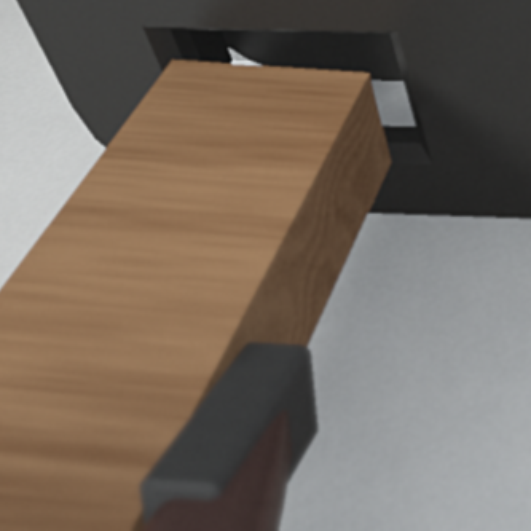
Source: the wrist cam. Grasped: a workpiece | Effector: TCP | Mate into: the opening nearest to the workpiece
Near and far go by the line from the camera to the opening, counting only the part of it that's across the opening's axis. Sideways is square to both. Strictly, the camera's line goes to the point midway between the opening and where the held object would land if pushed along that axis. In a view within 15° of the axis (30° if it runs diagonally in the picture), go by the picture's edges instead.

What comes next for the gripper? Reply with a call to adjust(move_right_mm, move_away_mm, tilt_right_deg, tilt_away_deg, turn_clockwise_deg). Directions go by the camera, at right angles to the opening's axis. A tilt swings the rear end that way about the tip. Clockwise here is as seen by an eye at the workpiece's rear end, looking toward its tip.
adjust(0.0, 0.6, 1, -1, -2)
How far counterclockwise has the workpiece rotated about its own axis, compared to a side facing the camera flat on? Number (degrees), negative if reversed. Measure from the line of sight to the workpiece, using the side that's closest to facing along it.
+33
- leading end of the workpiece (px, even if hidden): [287, 107]
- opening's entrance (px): [292, 98]
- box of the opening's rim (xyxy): [162, 39, 415, 153]
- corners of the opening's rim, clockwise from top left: [162, 39], [385, 43], [415, 153], [209, 147]
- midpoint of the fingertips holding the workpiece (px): [122, 377]
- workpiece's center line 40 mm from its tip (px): [102, 420]
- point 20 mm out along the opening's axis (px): [219, 228]
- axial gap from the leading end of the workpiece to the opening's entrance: 2.2 mm
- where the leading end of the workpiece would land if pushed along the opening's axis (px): [294, 95]
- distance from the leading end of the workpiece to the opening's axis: 0.6 mm
